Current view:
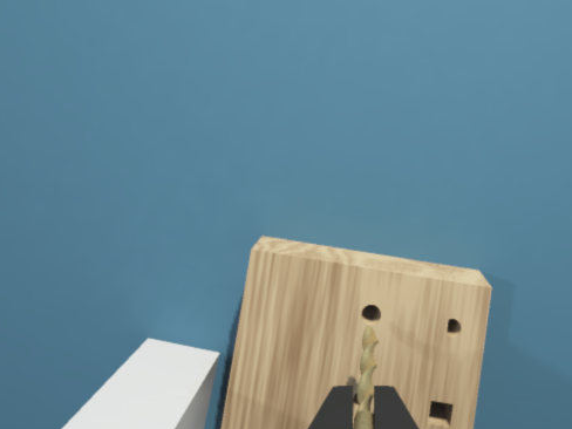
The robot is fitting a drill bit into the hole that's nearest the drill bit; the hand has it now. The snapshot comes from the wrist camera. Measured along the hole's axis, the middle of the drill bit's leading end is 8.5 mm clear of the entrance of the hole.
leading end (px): [371, 333]
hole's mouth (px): [371, 314]
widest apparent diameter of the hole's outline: 20 px
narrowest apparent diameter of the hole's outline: 20 px
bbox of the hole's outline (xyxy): [361, 304, 381, 324]
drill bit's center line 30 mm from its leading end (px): [364, 421]
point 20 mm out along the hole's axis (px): [372, 350]
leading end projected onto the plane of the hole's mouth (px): [370, 319]
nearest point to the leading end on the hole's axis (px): [371, 328]
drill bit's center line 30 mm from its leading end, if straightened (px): [373, 402]
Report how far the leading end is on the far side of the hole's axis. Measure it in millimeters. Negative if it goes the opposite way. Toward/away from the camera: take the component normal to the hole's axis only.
1.1
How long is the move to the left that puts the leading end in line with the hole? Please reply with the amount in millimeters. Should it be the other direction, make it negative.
-0.2
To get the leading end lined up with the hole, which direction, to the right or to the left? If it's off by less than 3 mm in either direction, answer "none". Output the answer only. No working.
none
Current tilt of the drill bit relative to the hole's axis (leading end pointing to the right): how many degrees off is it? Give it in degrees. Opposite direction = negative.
3
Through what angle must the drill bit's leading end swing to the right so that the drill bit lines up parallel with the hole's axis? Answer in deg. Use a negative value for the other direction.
-3
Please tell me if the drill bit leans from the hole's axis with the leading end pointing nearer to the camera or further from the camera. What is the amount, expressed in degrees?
nearer, 6°
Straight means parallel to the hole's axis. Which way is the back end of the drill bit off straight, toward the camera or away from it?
Away from the camera, by 6°.
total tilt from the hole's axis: 7°
